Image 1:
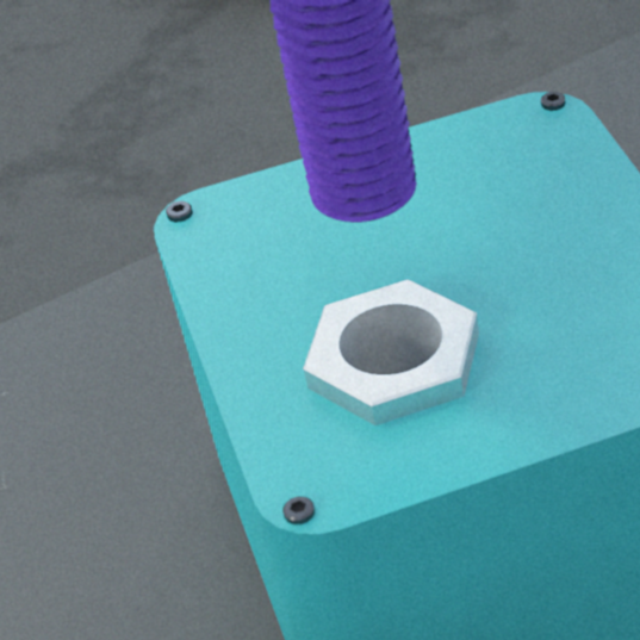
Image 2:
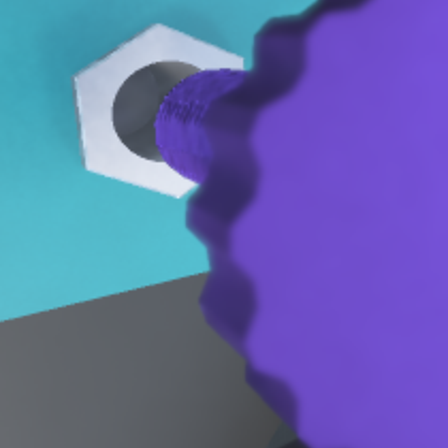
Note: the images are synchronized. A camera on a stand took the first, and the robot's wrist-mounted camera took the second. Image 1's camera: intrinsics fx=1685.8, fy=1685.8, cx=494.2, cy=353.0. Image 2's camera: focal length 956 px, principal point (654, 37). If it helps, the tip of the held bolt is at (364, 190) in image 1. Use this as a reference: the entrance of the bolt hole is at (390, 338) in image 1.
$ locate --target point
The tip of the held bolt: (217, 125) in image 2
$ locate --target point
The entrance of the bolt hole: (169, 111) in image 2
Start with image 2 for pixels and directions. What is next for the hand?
It's lined up and straight, so slide it straight in.
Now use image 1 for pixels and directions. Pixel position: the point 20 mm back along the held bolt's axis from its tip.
(343, 73)
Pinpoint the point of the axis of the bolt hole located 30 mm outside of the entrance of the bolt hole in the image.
(363, 185)
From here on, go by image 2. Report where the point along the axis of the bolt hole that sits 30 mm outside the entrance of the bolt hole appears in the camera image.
(218, 124)
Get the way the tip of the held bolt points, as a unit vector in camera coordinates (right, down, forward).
[-0.62, 0.00, 0.79]
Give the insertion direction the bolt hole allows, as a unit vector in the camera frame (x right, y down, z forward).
[-0.62, 0.00, 0.78]
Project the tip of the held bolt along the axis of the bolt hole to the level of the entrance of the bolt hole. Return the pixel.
(169, 112)
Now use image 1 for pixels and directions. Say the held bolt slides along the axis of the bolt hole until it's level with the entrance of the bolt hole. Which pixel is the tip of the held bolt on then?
(389, 338)
